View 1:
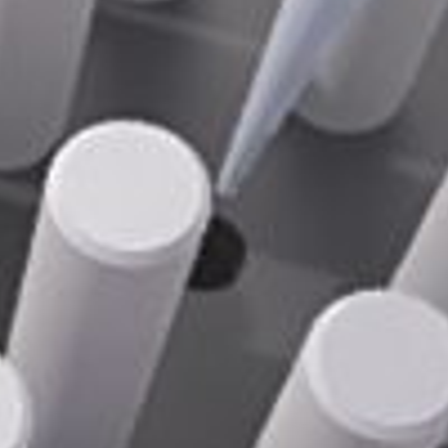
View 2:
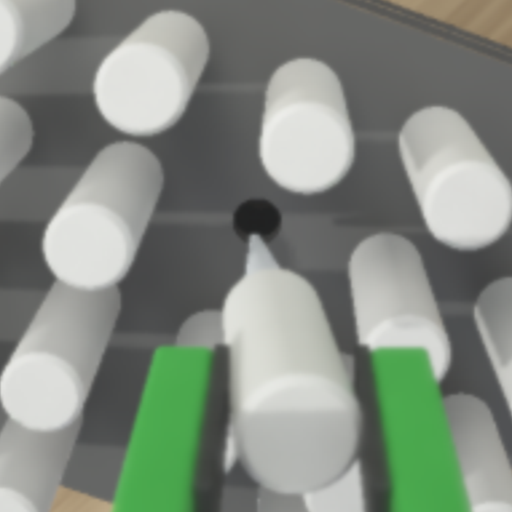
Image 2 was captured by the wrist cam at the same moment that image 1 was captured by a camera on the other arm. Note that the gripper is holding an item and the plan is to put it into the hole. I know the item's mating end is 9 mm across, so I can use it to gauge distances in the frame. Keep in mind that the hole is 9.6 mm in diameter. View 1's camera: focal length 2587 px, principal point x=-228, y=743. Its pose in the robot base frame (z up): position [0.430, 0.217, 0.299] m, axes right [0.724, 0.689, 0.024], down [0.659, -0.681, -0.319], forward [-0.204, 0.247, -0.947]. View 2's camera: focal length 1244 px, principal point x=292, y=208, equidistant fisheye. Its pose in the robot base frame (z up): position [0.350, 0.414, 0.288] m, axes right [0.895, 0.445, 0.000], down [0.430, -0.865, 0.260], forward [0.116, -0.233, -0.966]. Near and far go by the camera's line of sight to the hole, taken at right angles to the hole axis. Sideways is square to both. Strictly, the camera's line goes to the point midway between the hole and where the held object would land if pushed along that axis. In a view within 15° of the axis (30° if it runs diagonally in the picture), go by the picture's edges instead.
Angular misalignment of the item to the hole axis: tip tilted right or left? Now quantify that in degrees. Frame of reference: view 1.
left, 4°
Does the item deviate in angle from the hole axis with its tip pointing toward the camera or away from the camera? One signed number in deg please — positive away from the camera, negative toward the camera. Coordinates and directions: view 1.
-4
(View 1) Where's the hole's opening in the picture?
x=202, y=252
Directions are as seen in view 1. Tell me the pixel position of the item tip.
x=225, y=189
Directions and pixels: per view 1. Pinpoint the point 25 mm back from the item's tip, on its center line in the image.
x=300, y=40
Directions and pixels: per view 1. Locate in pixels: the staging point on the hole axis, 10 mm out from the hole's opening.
x=220, y=203
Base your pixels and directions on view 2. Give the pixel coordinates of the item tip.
x=255, y=238
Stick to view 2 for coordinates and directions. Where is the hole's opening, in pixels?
x=257, y=221
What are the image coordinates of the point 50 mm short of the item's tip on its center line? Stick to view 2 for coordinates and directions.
x=272, y=314
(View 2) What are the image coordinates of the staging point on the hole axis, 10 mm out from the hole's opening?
x=255, y=236
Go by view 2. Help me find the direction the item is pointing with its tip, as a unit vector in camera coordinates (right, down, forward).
[-0.08, -0.20, 0.98]
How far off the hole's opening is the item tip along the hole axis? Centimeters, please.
1.24 cm
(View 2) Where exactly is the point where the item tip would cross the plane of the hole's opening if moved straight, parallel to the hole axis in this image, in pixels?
x=257, y=220
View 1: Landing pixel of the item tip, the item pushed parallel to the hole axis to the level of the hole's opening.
x=203, y=250
